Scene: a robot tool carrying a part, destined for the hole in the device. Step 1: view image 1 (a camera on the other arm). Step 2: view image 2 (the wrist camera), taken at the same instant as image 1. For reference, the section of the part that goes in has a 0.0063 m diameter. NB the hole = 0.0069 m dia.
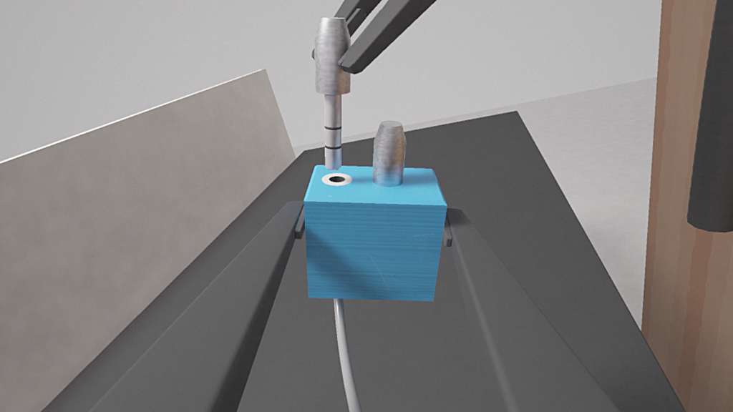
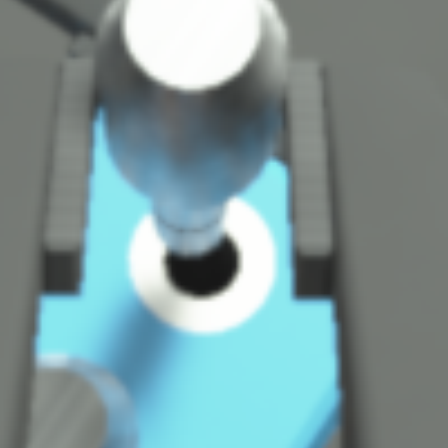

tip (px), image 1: (333, 168)
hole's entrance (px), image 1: (337, 179)
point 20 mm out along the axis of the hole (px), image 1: (336, 131)
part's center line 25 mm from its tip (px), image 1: (333, 105)
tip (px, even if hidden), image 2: (188, 219)
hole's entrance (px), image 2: (202, 260)
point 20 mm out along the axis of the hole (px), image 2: (204, 206)
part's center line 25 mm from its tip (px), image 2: (189, 142)
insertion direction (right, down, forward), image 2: [0.01, 0.25, 0.97]
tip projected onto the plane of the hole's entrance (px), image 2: (188, 234)
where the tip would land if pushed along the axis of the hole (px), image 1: (333, 181)

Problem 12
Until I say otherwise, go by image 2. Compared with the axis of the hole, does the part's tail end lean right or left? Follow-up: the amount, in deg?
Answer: 0 deg

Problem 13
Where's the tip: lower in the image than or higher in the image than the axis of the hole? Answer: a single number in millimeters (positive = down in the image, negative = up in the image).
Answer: -2.3

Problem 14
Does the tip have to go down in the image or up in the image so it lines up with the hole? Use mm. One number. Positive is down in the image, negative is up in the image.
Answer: 2.3

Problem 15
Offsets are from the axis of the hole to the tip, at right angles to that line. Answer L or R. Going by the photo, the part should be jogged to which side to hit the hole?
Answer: R
